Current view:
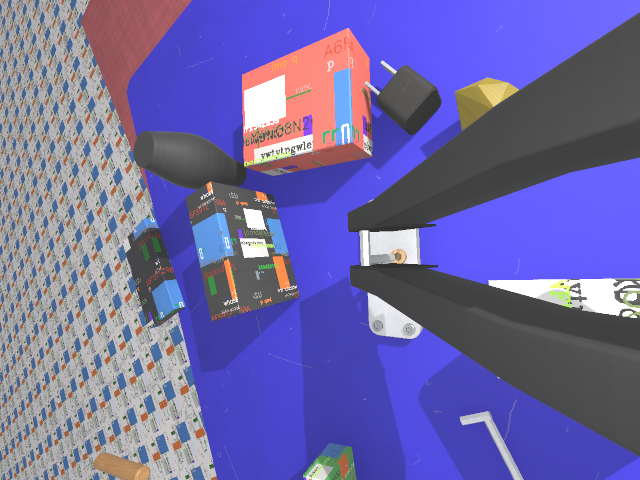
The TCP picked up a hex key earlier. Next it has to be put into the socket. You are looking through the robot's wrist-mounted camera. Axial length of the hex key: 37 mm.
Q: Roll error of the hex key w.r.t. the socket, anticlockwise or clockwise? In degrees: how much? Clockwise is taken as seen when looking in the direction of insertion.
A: Hard to tell from this view: somewhere between 9 deg clockwise and 22 deg anticlockwise. I'd look again from closer, or from another side.
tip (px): (391, 257)
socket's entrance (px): (397, 256)
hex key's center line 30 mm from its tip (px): (370, 260)
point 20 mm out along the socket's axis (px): (385, 258)
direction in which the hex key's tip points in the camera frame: [0.51, 0.01, 0.86]
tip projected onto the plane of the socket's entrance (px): (397, 256)
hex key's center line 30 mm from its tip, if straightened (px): (370, 260)
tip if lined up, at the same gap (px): (391, 257)
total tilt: 0 deg
